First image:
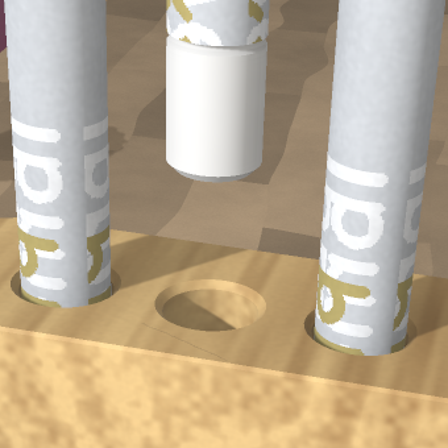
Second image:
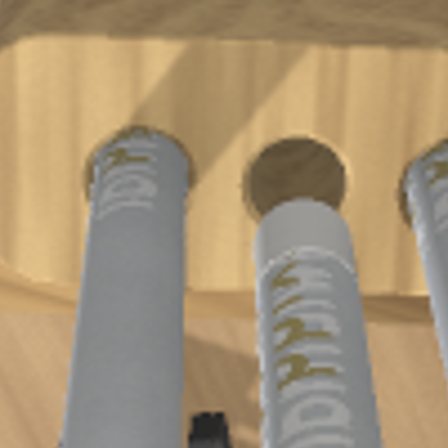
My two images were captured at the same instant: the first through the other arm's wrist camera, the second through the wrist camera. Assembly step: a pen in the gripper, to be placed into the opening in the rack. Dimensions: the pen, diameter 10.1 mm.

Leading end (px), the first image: (213, 167)
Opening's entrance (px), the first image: (210, 304)
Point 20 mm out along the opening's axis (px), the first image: (215, 134)
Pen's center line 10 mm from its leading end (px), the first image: (216, 74)
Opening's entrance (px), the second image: (298, 187)
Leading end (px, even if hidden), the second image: (302, 242)
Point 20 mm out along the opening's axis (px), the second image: (305, 258)
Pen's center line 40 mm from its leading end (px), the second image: (320, 420)
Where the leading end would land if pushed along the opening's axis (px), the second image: (297, 185)
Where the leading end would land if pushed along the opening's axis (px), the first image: (210, 303)
